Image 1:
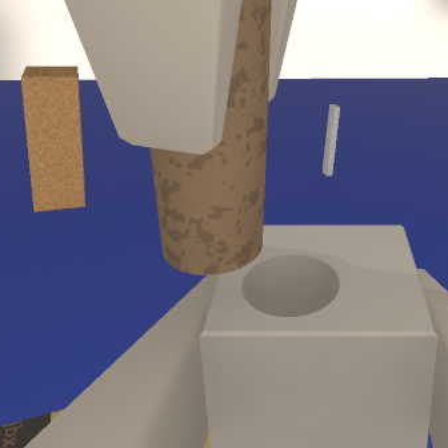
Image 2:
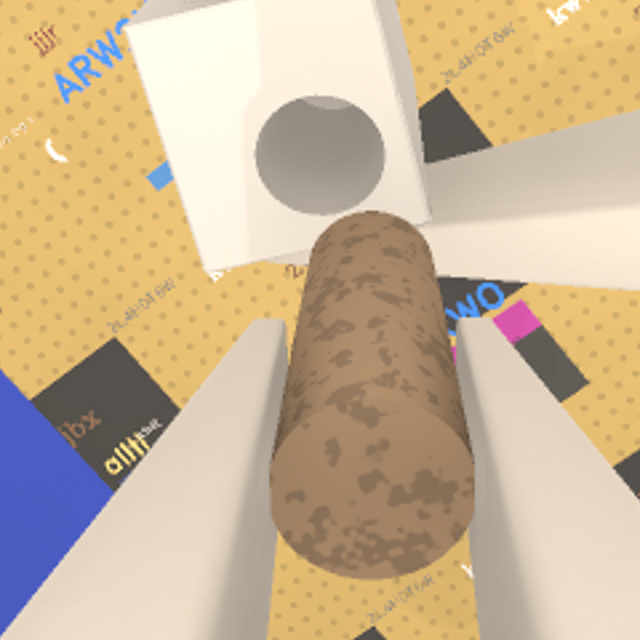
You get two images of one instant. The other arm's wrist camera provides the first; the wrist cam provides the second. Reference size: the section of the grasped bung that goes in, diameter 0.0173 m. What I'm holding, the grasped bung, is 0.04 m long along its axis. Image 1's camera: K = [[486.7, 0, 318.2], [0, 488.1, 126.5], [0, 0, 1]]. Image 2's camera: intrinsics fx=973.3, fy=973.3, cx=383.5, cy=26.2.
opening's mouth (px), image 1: (290, 282)
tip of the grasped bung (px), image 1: (213, 244)
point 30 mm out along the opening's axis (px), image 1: (287, 123)
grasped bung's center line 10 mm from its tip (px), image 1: (211, 189)
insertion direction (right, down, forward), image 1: [0.00, 0.94, 0.33]
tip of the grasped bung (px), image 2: (371, 268)
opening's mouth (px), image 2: (320, 156)
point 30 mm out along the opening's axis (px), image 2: (305, 272)
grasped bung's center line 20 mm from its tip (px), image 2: (371, 358)
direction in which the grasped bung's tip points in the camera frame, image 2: [-0.02, -0.24, 0.97]
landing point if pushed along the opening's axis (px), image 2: (371, 229)
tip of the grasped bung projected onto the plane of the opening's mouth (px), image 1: (218, 297)
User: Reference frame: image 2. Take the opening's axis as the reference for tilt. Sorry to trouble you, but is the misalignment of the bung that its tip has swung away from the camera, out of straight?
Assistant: Yes
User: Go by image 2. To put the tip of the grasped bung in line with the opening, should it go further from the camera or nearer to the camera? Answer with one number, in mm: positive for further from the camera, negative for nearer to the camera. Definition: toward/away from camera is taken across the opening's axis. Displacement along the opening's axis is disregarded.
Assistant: -10.4
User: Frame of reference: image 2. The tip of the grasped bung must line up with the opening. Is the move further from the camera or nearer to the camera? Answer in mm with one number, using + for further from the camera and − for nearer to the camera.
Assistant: -10.4
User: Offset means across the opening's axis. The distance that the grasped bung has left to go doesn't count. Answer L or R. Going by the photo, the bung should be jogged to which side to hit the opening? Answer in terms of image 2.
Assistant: L
